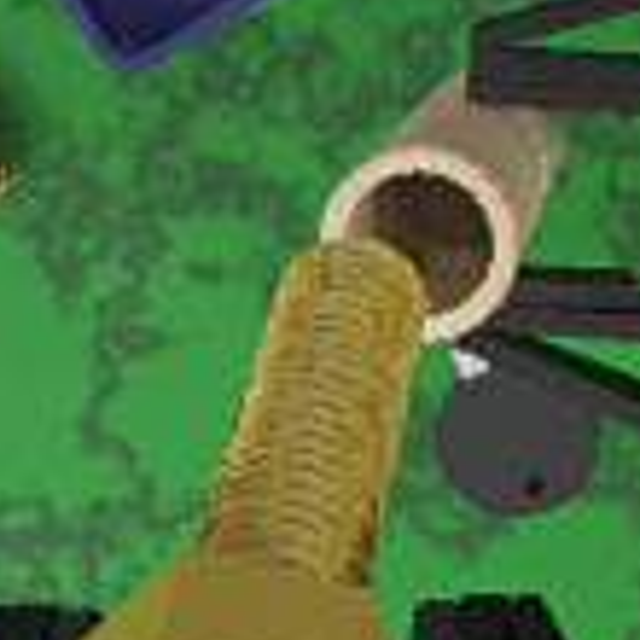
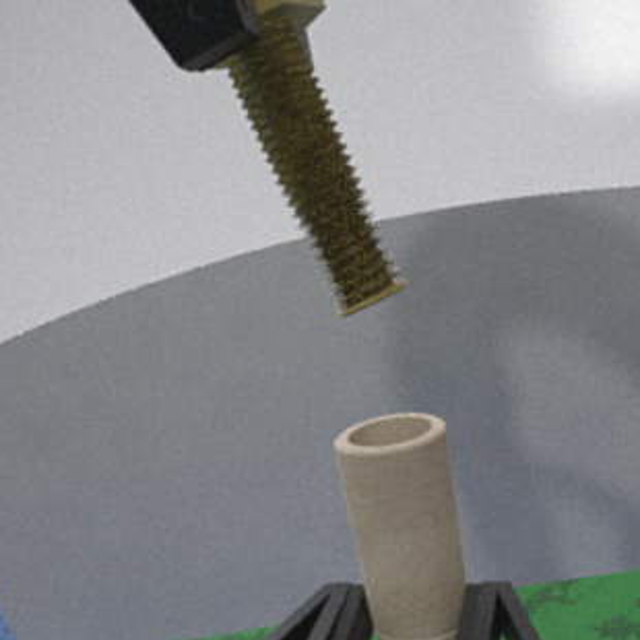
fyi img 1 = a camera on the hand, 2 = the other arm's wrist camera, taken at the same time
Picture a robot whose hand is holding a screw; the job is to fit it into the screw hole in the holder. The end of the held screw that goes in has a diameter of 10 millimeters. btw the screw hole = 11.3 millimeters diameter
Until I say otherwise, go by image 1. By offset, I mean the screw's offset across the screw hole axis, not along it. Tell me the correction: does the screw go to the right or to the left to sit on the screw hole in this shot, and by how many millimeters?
To the right, 2 millimeters

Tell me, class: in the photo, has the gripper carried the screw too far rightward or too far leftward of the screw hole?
It has carried it too far leftward.

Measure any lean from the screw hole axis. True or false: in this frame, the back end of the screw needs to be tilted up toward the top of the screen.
True

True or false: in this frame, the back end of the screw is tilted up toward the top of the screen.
False
